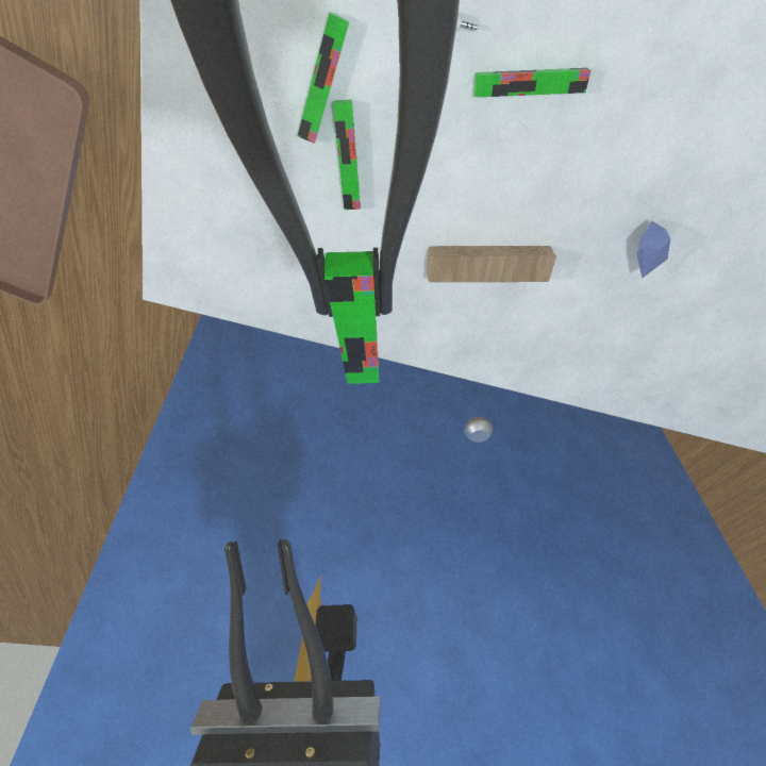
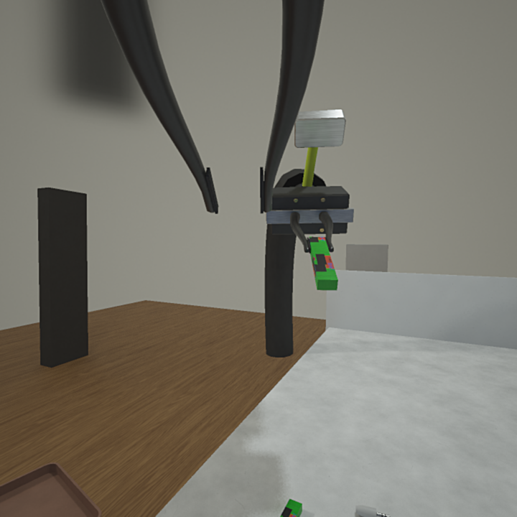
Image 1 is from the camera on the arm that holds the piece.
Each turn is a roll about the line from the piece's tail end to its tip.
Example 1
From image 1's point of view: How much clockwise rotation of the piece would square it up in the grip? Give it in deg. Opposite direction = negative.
2
